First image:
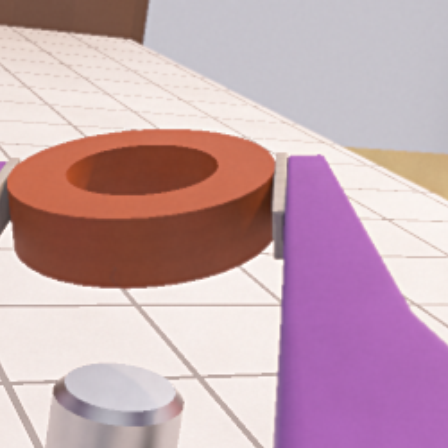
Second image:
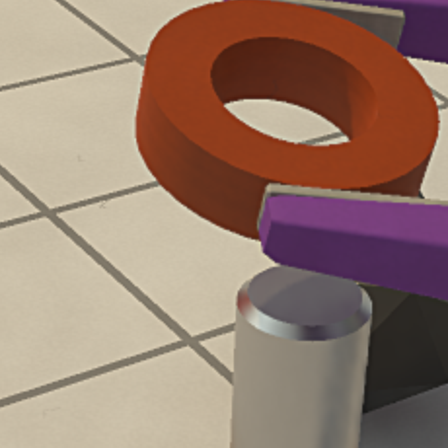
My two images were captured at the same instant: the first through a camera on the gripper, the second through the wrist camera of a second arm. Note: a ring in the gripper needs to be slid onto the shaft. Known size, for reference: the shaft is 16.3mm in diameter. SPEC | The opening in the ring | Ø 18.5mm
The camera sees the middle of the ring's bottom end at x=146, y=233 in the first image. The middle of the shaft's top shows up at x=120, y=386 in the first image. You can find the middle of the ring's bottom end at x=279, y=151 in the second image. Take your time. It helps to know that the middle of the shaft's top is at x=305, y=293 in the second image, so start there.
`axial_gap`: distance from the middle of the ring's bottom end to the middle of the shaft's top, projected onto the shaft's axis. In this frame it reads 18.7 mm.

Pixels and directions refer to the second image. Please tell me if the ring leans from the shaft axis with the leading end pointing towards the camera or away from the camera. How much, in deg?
away, 10°

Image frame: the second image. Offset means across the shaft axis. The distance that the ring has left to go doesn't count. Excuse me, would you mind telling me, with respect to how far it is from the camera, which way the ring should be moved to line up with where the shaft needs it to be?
Farther from the camera

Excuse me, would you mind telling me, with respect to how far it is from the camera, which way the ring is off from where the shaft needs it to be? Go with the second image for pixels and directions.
Too near the camera

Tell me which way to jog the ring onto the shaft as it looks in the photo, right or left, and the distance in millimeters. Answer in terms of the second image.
Right, 4.0 millimeters

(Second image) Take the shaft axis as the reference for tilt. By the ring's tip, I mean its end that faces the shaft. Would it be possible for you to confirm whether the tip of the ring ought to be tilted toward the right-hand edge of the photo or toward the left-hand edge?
It ought to be tilted toward the right-hand edge.

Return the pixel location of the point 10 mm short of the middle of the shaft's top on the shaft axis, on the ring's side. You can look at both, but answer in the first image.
x=131, y=310

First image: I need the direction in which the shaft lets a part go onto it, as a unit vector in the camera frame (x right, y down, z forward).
[-0.16, 0.97, 0.19]

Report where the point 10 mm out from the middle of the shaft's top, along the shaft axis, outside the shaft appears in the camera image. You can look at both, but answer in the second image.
x=310, y=220

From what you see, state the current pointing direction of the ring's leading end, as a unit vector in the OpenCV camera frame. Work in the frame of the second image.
[-0.25, 0.63, 0.74]

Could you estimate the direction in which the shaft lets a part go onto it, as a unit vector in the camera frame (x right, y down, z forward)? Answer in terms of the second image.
[-0.10, 0.76, 0.64]

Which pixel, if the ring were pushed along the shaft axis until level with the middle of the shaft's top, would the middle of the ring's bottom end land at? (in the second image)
x=271, y=294

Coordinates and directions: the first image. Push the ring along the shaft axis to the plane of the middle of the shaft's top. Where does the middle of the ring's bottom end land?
x=126, y=373
